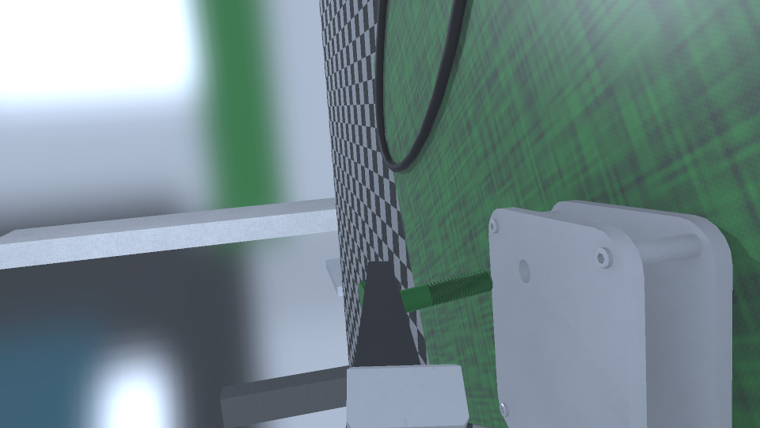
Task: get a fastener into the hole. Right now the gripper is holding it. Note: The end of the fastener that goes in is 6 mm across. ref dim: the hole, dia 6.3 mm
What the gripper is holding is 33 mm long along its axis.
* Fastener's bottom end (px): (487, 279)
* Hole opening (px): (524, 271)
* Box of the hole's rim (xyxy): [518, 259, 530, 283]
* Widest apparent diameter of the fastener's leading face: 23 px
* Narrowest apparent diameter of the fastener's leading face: 9 px
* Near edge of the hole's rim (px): (530, 270)
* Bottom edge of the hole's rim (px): (526, 283)
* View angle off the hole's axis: 63 degrees
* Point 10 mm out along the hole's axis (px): (489, 276)
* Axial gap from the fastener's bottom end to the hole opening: 10.0 mm
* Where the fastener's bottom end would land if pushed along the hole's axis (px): (522, 274)
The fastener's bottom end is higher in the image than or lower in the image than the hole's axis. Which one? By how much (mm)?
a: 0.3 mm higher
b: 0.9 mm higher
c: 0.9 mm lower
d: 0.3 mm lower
c
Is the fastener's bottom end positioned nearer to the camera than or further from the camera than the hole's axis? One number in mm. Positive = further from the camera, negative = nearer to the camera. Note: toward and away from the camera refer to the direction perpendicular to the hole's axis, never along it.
1.2
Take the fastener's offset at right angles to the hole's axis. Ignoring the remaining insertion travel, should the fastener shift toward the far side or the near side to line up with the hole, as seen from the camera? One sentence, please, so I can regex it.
It should shift toward the near side.
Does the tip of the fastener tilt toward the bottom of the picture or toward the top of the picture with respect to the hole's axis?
Up
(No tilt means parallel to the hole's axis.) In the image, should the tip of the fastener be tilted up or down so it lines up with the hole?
down
